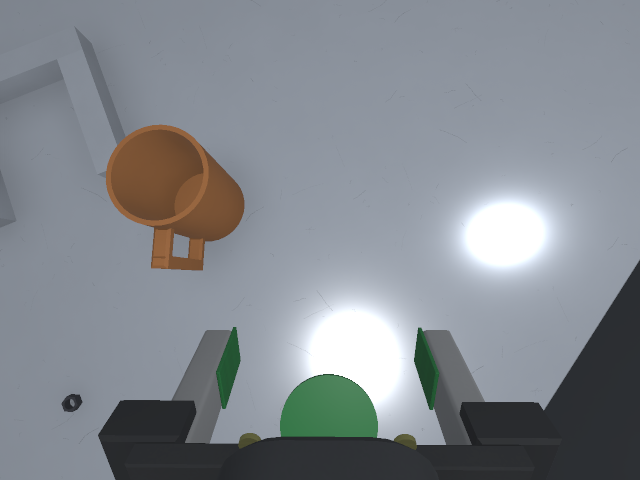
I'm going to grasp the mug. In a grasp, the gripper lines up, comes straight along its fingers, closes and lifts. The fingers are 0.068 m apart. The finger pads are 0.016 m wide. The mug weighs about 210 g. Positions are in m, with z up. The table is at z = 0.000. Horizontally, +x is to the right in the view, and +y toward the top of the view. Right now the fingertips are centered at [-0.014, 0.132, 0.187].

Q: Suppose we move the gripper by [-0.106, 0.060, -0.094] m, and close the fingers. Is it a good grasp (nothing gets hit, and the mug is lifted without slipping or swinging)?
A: No.

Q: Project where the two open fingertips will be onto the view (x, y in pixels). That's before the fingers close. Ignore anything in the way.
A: [120, 225] and [219, 225]

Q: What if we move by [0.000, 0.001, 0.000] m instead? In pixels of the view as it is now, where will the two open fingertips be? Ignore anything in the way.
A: [238, 340] and [415, 341]

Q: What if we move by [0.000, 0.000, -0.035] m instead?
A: [256, 330] and [397, 330]

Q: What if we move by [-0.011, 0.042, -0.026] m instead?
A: [232, 242] and [376, 241]

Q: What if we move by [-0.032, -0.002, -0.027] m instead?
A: [184, 337] and [331, 338]

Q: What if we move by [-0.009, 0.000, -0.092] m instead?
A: [260, 316] and [365, 316]

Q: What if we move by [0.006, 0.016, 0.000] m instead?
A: [255, 302] and [430, 302]

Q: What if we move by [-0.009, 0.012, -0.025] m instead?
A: [234, 305] and [381, 305]

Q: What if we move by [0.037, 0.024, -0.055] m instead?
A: [331, 279] and [456, 279]
